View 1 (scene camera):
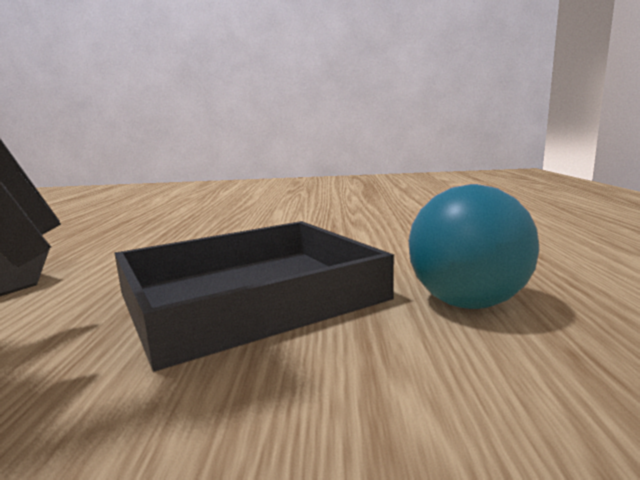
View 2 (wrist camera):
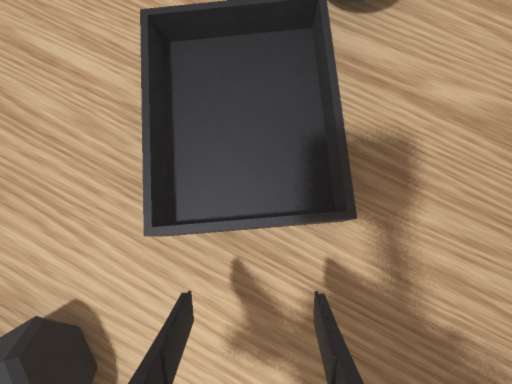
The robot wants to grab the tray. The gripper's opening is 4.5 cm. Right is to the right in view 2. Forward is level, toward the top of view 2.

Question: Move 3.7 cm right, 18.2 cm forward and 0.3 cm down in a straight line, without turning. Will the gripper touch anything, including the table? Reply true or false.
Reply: true
